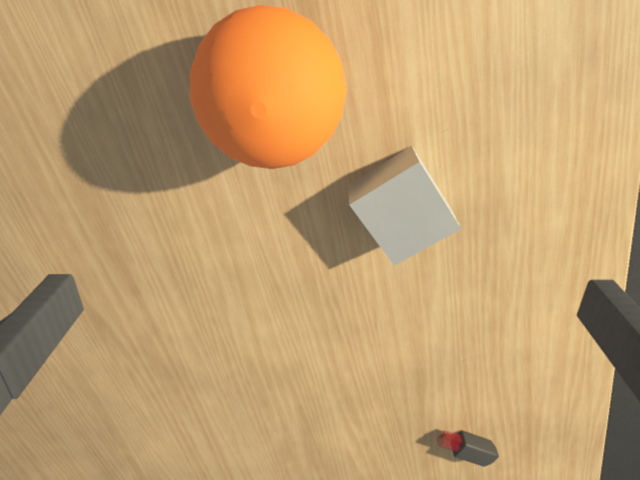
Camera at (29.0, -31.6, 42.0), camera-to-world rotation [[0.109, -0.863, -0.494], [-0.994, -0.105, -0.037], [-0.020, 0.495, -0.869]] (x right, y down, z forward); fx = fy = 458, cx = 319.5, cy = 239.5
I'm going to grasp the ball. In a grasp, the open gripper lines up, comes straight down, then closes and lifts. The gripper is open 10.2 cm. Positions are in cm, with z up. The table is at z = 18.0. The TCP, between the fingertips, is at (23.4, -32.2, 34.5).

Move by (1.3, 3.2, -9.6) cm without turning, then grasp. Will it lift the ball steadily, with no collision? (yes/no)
no

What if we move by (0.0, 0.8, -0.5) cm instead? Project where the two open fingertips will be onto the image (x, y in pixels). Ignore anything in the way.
(53, 274) and (532, 279)

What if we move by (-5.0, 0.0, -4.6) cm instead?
(164, 330) and (460, 334)

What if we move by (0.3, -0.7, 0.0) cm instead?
(113, 282) and (622, 287)

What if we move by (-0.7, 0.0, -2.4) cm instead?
(127, 258) and (525, 262)

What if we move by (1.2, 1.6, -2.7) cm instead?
(60, 179) and (482, 182)
